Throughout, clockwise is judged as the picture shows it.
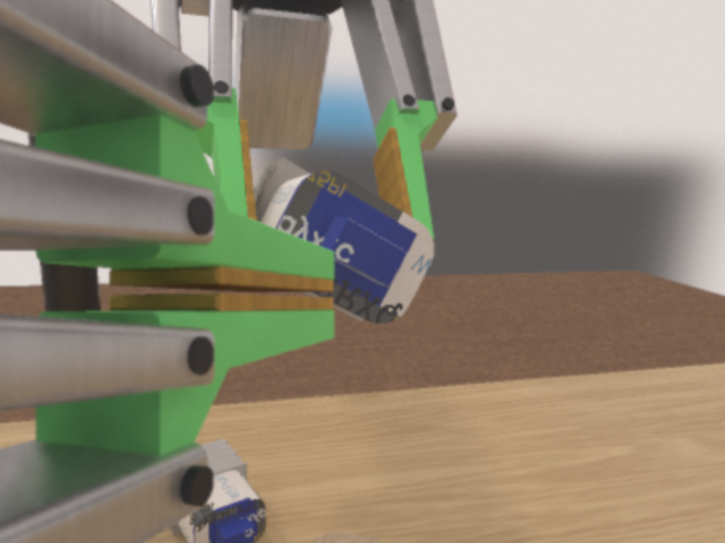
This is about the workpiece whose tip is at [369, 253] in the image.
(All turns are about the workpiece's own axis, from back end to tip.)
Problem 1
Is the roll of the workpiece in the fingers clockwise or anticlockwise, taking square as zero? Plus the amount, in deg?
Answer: clockwise, 29 degrees
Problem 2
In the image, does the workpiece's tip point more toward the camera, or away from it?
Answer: toward
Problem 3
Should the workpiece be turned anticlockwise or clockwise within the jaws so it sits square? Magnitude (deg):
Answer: anticlockwise, 29 degrees
